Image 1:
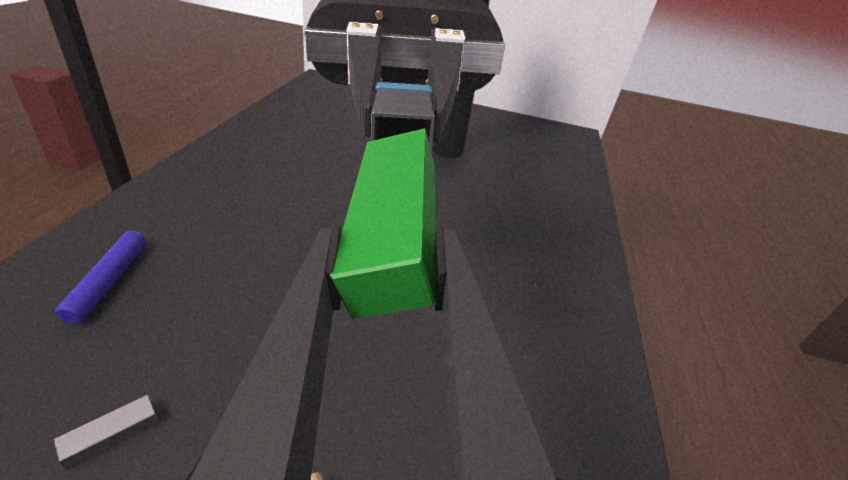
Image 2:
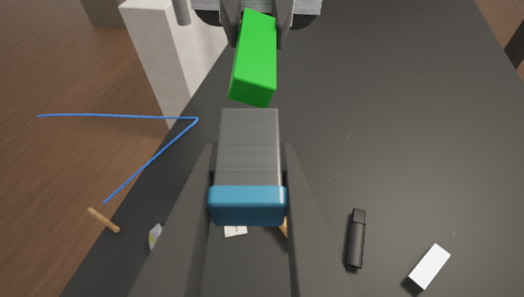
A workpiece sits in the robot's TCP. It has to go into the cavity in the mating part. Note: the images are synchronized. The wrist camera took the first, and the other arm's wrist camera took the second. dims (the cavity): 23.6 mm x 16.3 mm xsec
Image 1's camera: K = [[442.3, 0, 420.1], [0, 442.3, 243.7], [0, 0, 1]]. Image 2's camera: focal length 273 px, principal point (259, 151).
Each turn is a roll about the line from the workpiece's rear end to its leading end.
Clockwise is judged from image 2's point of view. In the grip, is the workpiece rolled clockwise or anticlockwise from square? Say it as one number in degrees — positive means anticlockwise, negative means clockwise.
-16
